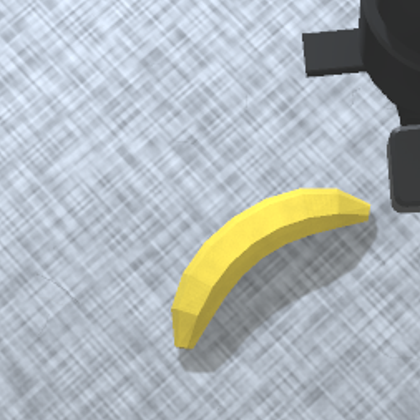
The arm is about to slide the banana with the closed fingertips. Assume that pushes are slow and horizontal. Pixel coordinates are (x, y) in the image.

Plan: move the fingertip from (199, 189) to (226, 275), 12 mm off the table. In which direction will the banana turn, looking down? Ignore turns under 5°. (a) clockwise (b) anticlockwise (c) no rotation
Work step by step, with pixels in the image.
In the image, it goes mostly down.
The center of mass is at (254, 247).
The push's line passes left of the center of mass.
Pushing down, left of the center of mass, turns it counterclockwise.
Answer: b
